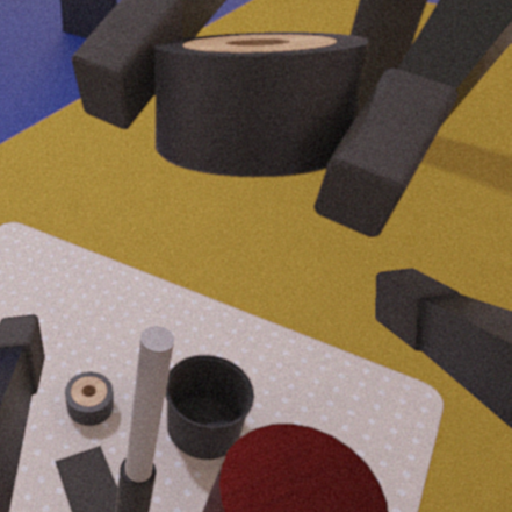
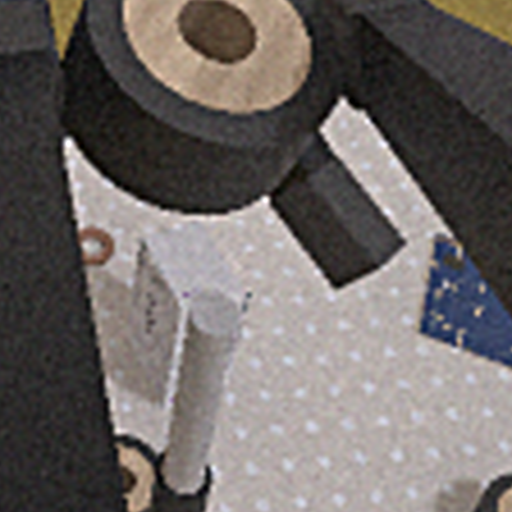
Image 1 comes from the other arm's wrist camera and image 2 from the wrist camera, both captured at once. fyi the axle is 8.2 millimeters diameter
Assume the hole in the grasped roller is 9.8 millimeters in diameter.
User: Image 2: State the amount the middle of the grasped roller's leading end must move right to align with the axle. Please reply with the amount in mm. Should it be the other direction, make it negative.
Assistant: 10

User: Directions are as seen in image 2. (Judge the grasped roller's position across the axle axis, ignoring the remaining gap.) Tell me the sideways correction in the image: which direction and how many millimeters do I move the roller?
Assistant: Right, 10 mm

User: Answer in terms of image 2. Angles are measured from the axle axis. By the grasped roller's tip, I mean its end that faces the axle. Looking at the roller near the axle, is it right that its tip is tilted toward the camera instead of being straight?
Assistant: No

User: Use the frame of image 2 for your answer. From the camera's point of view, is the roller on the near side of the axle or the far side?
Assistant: The near side.
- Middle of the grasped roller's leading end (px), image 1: (249, 149)
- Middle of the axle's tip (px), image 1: (157, 338)
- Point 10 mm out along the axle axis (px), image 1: (162, 308)
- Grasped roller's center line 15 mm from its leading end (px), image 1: (256, 55)
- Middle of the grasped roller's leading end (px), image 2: (173, 106)
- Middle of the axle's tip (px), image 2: (214, 312)
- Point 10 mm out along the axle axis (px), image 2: (220, 278)
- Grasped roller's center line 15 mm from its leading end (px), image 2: (211, 39)
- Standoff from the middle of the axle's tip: 53 mm
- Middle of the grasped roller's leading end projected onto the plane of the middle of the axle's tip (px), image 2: (147, 323)
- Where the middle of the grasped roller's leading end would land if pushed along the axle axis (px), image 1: (201, 356)
